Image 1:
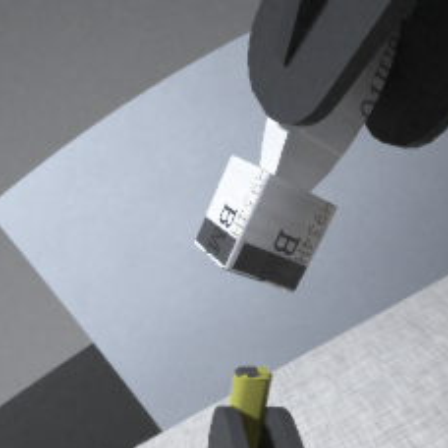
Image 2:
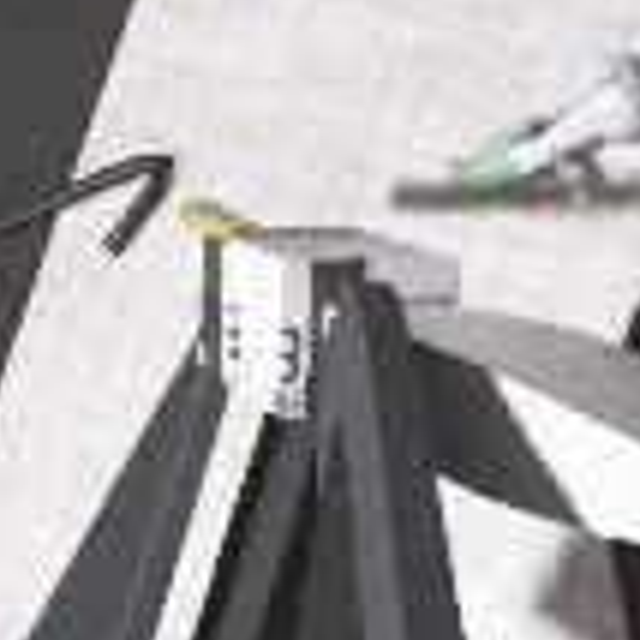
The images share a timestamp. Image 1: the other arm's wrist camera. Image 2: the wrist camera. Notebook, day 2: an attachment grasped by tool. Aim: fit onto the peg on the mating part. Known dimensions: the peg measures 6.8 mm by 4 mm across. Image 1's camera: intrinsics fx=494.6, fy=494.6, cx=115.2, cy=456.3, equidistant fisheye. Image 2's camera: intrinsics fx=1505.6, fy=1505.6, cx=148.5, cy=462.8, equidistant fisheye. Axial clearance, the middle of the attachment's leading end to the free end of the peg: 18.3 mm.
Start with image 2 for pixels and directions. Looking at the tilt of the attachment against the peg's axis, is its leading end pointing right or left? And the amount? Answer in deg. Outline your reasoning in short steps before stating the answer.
Leading end at (281, 297)
30 mm back along its center line: (485, 388)
If it were straight, that would be at (337, 345)
The difference has a component of 154.4 px right
At about 16.64 px/mm, that's 154.4 / 16.64 = 9.3 mm
Its back end leans asin(9.3 / 30) = 18° that way, so its leading end points left
So: Left, 18 deg
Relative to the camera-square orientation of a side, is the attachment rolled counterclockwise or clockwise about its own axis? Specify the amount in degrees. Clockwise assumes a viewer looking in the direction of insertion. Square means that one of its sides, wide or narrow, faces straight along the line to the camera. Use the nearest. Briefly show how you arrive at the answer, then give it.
Across its leading end, its midline runs from (278, 366) to (284, 227)
Square to the camera, that would run from (253, 361) to (309, 233)
So it's rolled about 23° counterclockwise
So: Counterclockwise, 23 deg
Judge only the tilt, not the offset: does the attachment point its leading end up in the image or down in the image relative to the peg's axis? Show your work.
Leading end at (281, 297)
30 mm back along its center line: (485, 388)
If it were straight, that would be at (337, 345)
The difference has a component of 46.2 px down in the image
At about 16.89 px/mm, that's 46.2 / 16.89 = 2.7 mm
Its back end leans asin(2.7 / 30) = 5° that way, so its leading end points up in the image
So: Up
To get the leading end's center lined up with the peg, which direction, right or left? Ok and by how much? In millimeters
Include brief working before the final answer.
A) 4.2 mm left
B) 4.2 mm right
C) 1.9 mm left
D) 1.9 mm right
Leading end at (281, 297), peg at (306, 285)
Gap along the axis ≈ 18.3 mm
Pushed straight on, it lands at (259, 278)
Its miss has a component of 46.9 px left
Scale that way ≈ 11.11 px/mm
Offset = 46.9 / 11.11 = 4.2 mm
So: B
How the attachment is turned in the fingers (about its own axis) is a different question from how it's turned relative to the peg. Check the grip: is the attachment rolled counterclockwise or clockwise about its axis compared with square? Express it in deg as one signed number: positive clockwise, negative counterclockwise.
1
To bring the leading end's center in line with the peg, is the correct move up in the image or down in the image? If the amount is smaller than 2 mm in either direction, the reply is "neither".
neither
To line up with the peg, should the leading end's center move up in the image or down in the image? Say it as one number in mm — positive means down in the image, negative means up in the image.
0.6
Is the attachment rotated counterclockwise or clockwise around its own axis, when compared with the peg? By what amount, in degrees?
Counterclockwise, 15 deg
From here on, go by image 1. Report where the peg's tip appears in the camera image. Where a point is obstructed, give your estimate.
(254, 370)
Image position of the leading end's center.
(244, 267)
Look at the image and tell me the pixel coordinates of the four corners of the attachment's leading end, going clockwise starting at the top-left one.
(192, 242), (262, 265), (295, 294), (221, 269)
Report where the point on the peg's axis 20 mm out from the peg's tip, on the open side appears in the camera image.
(271, 257)
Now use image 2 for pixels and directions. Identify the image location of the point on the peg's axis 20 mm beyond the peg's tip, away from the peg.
(338, 307)
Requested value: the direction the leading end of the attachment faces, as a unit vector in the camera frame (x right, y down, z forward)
[-0.33, -0.28, 0.90]
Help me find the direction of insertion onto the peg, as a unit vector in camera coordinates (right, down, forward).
[-0.02, -0.20, 0.98]
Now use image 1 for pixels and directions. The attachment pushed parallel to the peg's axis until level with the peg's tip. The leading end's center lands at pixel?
(230, 371)
